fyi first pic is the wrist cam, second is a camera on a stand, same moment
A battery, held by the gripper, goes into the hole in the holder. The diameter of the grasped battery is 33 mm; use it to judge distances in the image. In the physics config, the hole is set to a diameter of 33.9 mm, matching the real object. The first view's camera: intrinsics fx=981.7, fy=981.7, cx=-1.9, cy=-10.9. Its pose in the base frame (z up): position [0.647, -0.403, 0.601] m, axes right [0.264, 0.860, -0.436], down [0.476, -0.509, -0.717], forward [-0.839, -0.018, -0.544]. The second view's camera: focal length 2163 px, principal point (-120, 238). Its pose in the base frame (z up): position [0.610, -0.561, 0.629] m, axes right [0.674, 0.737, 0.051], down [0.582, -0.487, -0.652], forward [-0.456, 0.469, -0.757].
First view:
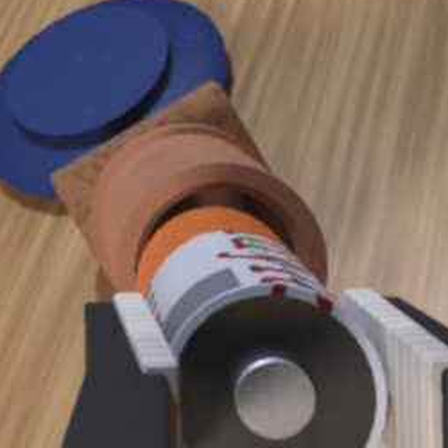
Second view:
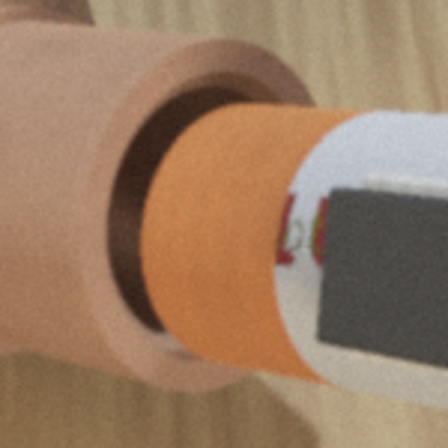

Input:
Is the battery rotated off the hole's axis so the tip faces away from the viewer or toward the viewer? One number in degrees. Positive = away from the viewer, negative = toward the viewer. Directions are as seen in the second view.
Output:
4
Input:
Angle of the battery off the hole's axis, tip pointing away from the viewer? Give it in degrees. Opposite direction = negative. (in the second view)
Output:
4
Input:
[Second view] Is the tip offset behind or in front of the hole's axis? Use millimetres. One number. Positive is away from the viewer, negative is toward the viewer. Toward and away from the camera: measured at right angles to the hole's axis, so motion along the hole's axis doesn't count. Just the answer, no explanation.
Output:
-2.8
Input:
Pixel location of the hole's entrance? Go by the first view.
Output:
(221, 268)
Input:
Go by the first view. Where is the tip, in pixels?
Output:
(215, 285)
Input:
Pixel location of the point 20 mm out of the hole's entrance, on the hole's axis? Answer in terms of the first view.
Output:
(243, 298)
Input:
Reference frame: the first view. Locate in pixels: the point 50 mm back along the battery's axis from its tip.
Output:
(259, 369)
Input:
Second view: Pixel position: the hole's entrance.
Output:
(213, 217)
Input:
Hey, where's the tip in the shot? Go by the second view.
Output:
(240, 234)
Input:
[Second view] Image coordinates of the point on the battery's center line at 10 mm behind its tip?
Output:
(296, 241)
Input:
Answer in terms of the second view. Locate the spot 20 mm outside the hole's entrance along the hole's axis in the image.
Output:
(330, 238)
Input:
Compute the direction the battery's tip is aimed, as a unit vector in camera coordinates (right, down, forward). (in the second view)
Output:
[-0.54, -0.09, 0.83]
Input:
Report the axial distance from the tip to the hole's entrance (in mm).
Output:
7.9 mm
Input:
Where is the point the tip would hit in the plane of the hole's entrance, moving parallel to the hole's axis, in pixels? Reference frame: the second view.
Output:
(196, 226)
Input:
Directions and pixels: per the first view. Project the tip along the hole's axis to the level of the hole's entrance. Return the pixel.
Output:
(207, 274)
